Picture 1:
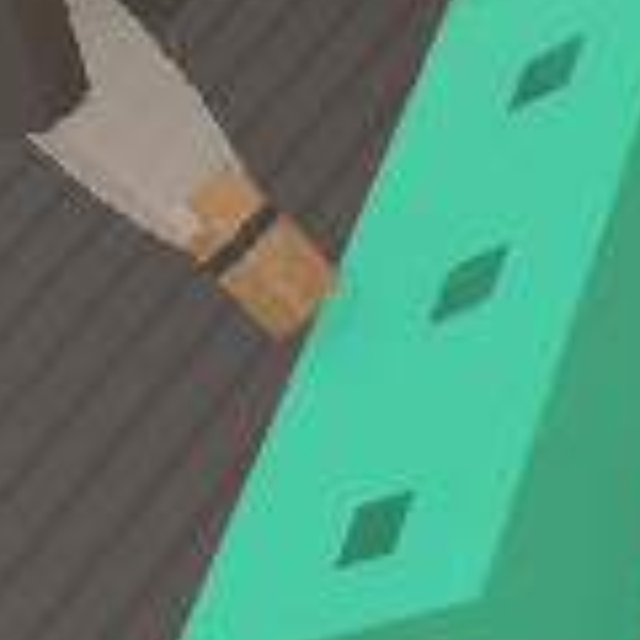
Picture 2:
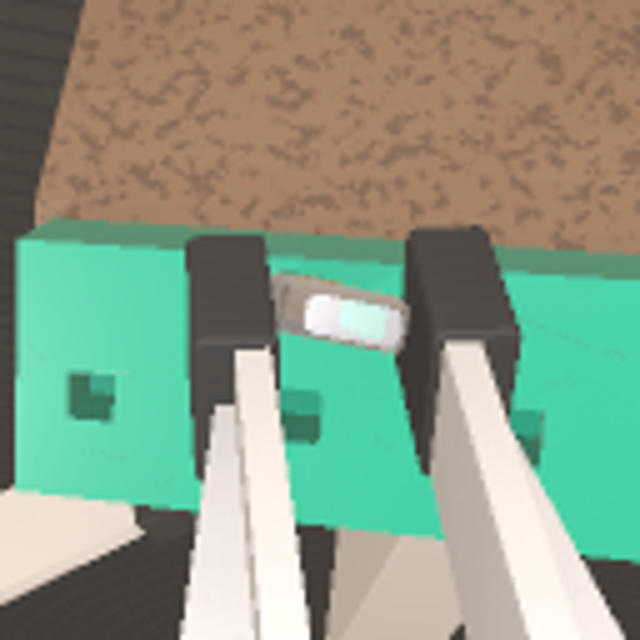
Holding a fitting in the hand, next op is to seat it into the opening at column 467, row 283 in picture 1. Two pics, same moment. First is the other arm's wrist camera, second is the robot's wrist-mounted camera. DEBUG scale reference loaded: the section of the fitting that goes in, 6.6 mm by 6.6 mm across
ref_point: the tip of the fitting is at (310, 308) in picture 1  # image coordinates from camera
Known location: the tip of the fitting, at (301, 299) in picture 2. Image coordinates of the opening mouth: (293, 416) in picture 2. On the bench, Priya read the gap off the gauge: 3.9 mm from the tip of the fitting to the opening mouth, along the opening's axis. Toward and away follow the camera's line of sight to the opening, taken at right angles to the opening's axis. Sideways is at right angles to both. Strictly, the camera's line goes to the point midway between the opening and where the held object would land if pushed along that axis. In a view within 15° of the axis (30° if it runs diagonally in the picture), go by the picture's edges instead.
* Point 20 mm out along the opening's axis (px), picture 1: (322, 134)
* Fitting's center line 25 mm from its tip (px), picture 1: (126, 123)
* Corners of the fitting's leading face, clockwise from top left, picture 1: (312, 299), (345, 274), (308, 318), (276, 341)
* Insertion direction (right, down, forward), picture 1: [0.71, 0.56, 0.43]
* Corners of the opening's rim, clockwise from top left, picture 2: (266, 387), (321, 392), (319, 445), (264, 439)
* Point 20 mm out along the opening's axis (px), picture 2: (271, 463)
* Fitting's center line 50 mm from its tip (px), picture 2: (351, 320)
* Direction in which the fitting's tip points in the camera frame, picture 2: [0.06, 0.00, 1.00]
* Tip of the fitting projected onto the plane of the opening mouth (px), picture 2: (304, 293)
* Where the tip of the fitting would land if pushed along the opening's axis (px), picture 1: (336, 334)
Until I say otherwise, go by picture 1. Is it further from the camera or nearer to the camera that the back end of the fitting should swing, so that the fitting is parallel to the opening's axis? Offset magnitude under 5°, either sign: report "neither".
Nearer
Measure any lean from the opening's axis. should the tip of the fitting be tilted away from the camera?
yes
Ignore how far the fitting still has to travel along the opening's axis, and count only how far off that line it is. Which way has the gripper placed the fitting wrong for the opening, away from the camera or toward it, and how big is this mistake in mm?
Away from the camera, 12.7 mm.
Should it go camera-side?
Yes.
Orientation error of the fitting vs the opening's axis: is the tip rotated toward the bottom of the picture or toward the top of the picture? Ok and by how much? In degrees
Down, 1°
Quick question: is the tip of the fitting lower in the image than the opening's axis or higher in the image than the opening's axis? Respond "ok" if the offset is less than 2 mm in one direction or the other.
Lower
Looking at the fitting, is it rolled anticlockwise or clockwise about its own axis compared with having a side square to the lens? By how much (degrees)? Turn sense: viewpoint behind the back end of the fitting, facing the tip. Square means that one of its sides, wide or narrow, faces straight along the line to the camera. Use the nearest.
Can't tell exactly from this view: somewhere between 9° anticlockwise and 46° anticlockwise. I'd look again from closer, or from another side.
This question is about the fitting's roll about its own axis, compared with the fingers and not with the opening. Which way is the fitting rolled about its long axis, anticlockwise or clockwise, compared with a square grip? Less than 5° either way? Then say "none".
Clockwise
